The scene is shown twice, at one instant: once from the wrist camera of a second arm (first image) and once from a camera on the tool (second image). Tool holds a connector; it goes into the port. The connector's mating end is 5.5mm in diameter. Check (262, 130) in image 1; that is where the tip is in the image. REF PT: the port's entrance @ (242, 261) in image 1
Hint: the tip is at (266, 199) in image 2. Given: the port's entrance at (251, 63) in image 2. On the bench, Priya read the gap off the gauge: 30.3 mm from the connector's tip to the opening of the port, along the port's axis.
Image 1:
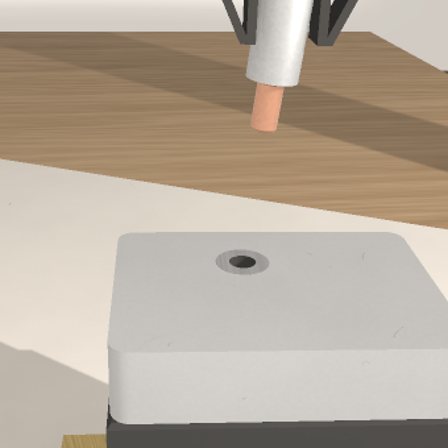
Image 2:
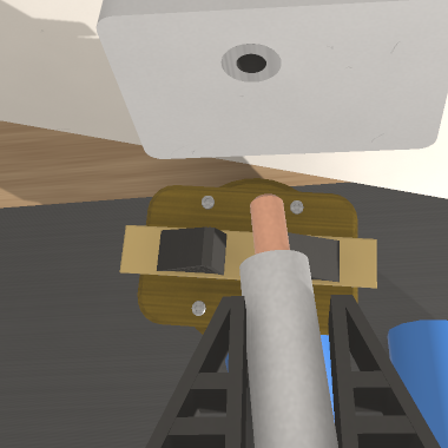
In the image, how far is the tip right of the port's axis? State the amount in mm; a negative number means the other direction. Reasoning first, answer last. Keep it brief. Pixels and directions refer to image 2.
Tip at (266, 199), port at (251, 63)
Gap along the axis ≈ 30.3 mm
Pushed straight in, it lands at (265, 59)
Its miss has a component of 14.1 px right
Scale that way ≈ 5.01 px/mm
Offset = 14.1 / 5.01 = 2.8 mm
=> 2.8
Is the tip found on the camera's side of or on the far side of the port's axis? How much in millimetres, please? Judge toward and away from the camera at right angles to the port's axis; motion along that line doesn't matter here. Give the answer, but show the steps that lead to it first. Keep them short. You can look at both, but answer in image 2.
Image 2: tip at (266, 199), port at (251, 63)
Image 1: tip at (262, 130), port at (242, 261)
Let g be the gap along the axis, d the offset away from image 2's camera, and s the offset to the right in image 2
s ≈ 2.8 mm
In image 2 it looks 22.5 mm out along the axis: 0.77 g + 0.64 d - 0.01 s = 22.5
In image 1 it looks 27.5 mm out along the axis: 0.89 g - 0.46 d + 0.02 s = 27.5
Solving: g = 30.2 mm, d = -1.2 mm
=> 1.2 mm to the camera's side
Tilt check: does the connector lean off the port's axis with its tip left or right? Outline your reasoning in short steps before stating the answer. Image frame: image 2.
Tip at (266, 199)
30 mm back along its center line: (291, 404)
If it were straight, that would be at (266, 406)
The difference has a component of 24.4 px right
At about 7.5 px/mm, that's 24.4 / 7.5 = 3.3 mm
Its back end leans asin(3.3 / 30) = 6° that way, so its tip points left
=> left
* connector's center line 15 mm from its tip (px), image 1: (275, 59)
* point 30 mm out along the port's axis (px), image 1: (249, 133)
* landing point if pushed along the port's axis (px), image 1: (254, 259)
